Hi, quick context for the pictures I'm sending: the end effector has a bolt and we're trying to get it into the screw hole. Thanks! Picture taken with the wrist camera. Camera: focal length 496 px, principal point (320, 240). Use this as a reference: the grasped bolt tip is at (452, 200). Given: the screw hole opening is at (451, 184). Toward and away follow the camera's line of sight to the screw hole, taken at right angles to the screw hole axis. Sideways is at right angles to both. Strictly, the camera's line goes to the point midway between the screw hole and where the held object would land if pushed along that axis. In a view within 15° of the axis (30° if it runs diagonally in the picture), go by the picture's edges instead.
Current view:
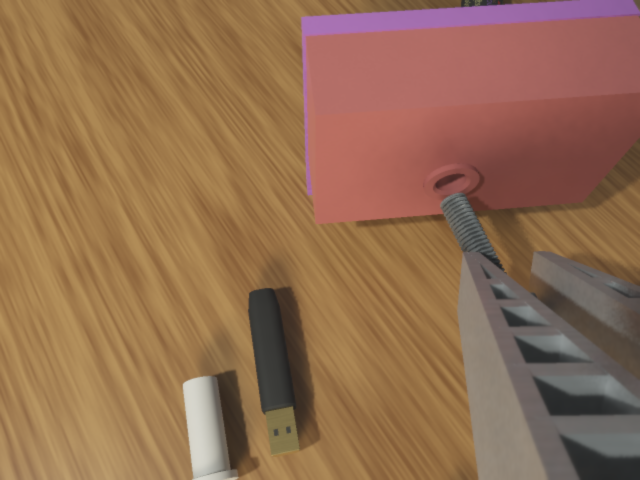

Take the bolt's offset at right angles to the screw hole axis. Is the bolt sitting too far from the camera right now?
Yes
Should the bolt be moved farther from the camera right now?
No
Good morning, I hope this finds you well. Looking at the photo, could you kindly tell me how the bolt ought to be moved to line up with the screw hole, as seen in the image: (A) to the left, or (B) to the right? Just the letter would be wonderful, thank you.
B
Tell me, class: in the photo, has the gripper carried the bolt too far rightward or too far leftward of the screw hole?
It has carried it too far leftward.
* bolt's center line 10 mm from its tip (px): (467, 229)
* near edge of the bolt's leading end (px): (451, 194)
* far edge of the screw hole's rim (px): (453, 192)
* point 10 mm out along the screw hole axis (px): (459, 214)
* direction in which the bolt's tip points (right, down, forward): [-0.29, -0.84, 0.45]
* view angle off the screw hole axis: 59°
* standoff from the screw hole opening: 3 mm
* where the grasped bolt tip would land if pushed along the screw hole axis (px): (450, 191)
